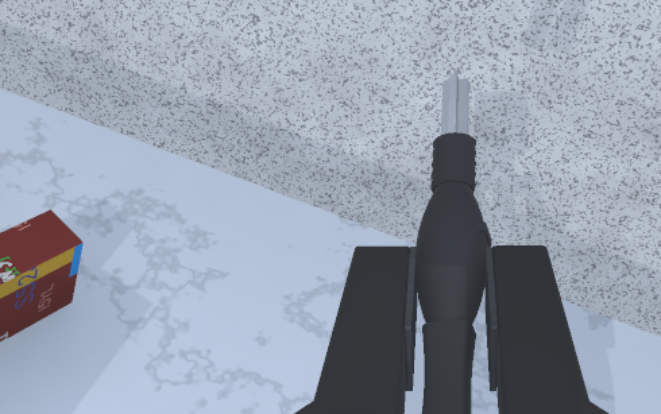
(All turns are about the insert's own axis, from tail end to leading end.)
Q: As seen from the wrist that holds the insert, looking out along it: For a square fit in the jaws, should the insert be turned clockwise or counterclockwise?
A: clockwise

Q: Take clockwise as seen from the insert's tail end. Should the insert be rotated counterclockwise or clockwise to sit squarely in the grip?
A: clockwise
